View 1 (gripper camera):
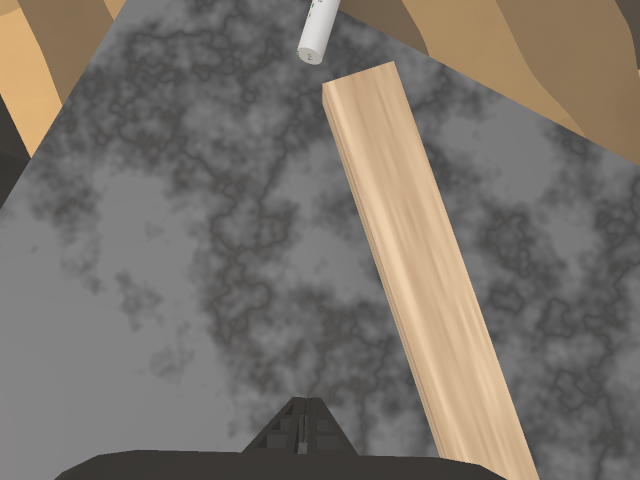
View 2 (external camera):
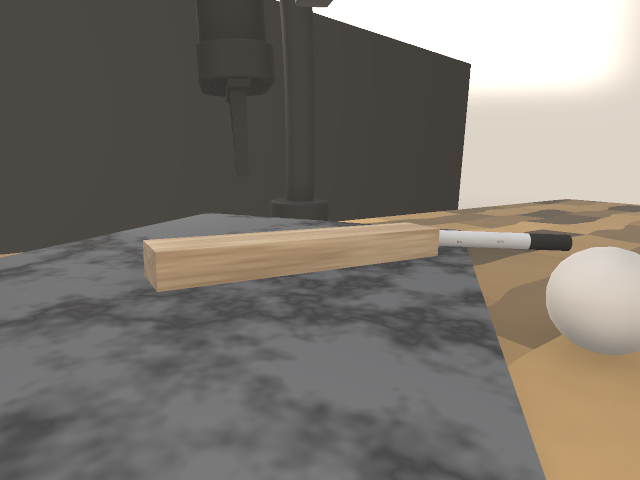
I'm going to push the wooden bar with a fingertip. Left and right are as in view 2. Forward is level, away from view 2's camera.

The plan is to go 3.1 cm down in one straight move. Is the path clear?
Yes.
